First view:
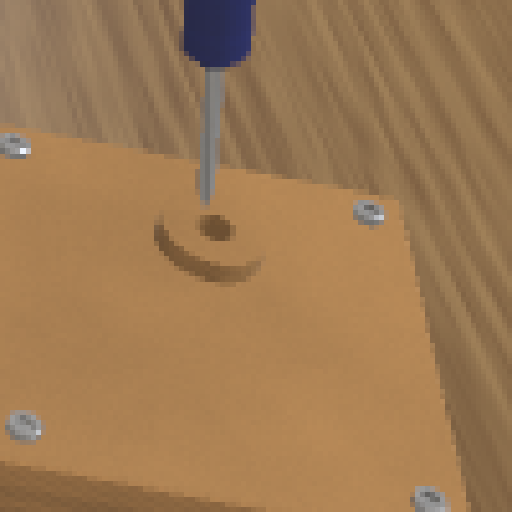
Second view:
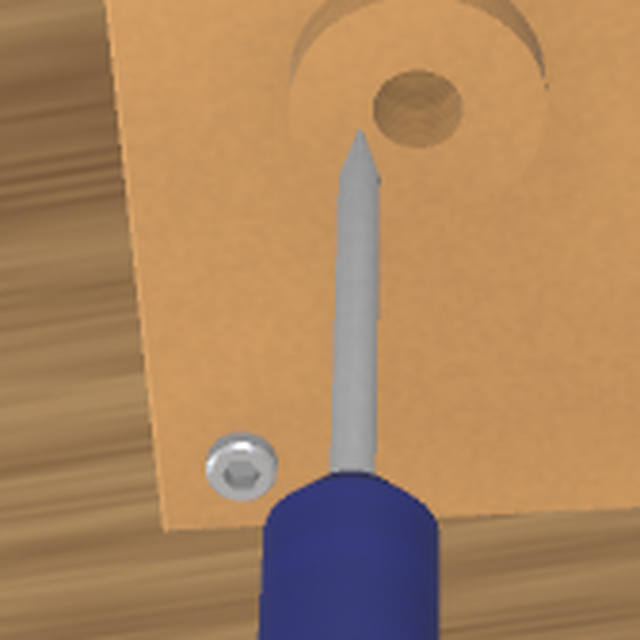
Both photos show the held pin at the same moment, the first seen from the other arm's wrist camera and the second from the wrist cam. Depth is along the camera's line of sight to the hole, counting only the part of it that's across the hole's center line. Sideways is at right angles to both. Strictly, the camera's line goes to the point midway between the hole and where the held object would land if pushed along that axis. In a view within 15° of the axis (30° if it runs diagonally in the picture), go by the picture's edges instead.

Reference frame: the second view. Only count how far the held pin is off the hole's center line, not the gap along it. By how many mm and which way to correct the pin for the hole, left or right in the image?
3 mm right

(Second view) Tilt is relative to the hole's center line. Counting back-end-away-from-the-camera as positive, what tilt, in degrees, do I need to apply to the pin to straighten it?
-13 degrees

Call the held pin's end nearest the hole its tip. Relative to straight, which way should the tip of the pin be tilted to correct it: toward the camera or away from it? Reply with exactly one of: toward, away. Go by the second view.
away

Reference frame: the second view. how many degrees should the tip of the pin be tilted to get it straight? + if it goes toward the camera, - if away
-13°

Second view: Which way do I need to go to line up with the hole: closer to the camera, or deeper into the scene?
Closer to the camera.
